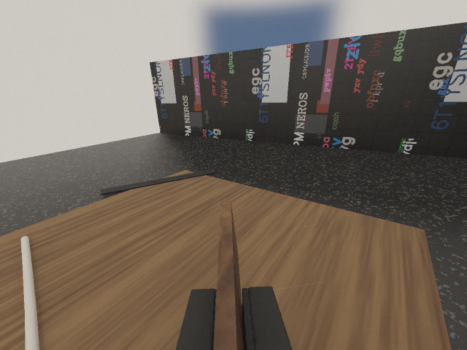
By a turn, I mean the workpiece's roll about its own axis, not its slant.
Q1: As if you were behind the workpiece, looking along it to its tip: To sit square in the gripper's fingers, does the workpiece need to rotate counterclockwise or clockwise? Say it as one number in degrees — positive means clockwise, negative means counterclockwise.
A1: +6
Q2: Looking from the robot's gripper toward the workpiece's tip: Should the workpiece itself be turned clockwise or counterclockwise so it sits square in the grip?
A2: Clockwise
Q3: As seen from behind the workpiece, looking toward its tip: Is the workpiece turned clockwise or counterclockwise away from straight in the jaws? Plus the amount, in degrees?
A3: 6° counterclockwise
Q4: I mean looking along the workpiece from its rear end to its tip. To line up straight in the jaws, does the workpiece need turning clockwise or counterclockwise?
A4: Clockwise
